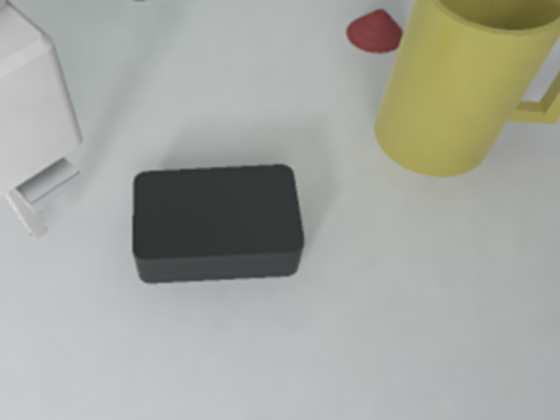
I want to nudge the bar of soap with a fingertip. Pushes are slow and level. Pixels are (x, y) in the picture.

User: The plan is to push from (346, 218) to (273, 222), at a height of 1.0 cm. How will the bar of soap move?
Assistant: It slides along with almost no turn.
